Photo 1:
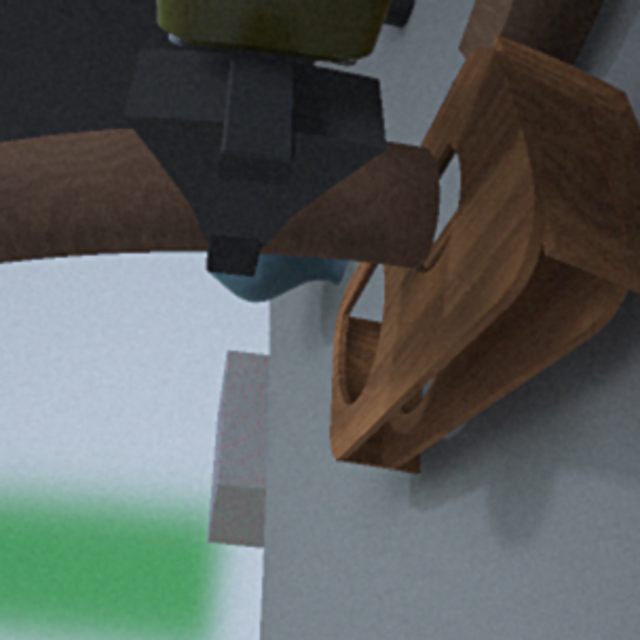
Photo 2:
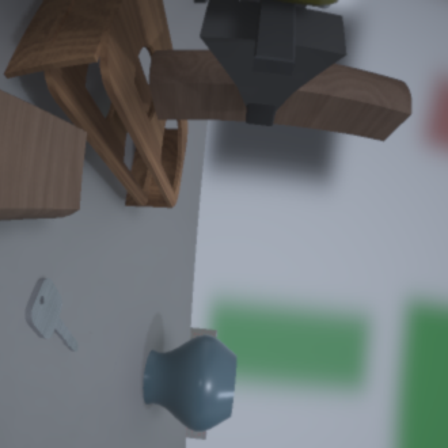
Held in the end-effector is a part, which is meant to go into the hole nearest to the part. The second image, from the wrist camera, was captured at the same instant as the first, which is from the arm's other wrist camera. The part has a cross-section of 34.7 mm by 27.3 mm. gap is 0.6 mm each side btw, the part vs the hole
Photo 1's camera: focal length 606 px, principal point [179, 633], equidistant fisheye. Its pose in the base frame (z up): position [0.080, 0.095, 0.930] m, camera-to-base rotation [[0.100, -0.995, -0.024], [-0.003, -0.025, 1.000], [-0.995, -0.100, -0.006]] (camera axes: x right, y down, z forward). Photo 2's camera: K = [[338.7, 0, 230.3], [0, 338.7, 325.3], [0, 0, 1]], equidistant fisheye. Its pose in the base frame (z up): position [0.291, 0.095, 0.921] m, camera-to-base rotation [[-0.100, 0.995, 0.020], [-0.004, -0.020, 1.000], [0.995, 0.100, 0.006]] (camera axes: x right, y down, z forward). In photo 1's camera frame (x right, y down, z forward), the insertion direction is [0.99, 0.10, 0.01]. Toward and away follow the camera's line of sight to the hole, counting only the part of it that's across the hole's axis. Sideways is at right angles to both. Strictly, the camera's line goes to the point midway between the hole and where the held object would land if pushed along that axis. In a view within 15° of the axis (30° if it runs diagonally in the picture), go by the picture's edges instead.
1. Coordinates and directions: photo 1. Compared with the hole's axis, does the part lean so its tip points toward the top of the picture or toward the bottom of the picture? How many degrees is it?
5.1° up
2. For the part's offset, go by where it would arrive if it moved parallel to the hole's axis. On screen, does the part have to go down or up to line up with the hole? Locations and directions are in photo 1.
Up
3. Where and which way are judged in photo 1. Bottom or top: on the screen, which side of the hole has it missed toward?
bottom
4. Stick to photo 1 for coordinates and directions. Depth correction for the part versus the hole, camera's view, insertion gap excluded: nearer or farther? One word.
nearer
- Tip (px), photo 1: [417, 207]
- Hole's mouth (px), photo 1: [432, 206]
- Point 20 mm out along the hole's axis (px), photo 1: [358, 189]
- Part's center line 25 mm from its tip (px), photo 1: [323, 195]
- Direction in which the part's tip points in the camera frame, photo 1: [1.00, 0.03, -0.05]
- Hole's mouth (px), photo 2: [148, 84]
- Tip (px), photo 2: [156, 86]
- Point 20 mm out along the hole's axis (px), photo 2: [192, 84]
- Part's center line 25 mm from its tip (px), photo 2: [212, 86]
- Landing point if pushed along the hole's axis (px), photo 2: [148, 86]
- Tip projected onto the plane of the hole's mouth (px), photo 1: [429, 210]
